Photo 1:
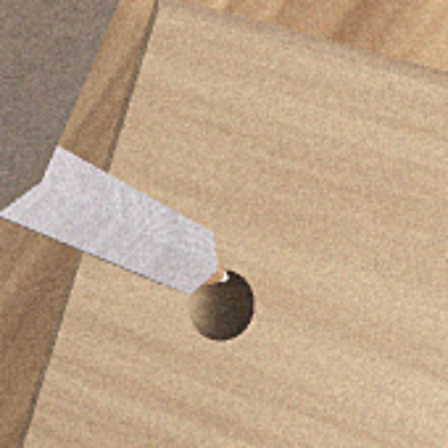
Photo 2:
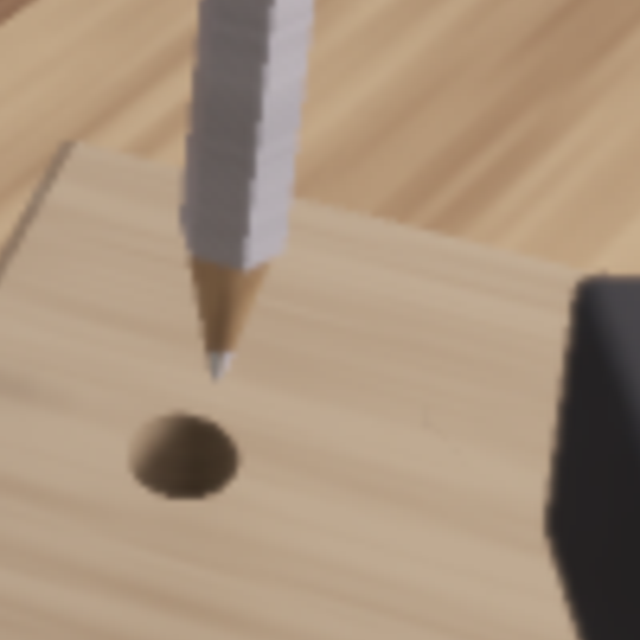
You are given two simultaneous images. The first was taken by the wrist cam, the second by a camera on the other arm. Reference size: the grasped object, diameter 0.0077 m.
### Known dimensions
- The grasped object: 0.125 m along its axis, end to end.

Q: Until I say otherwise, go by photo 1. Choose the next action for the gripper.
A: Swing the grasped object's tail end 5.2° toward the bottom of the picture and 2.0° to the far side, pivoting on its leading end. Shift the grasped object 3.2 mm toward the bottom of the picture and 1.9 mm to the far side. Then guide it straight in.
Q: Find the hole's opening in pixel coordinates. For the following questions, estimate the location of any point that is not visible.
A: (221, 305)
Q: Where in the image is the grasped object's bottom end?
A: (224, 277)
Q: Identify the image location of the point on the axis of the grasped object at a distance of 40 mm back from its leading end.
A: (77, 206)
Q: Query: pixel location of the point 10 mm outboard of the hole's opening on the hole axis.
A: (187, 300)
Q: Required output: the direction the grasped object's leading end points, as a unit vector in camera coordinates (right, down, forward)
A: [0.39, 0.02, 0.92]
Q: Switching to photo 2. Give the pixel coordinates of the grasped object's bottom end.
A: (216, 378)
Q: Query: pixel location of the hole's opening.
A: (182, 456)
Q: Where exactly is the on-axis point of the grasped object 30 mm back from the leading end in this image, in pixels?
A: (252, 34)
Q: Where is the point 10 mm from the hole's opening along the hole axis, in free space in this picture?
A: (186, 357)
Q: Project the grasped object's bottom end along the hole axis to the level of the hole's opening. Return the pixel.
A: (213, 427)
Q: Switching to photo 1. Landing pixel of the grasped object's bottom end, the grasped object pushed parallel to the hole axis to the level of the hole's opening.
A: (240, 280)
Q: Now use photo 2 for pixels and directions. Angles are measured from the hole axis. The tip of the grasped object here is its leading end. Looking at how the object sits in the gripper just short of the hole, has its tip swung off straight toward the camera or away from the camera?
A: Its tip has swung 5.0° toward the camera.
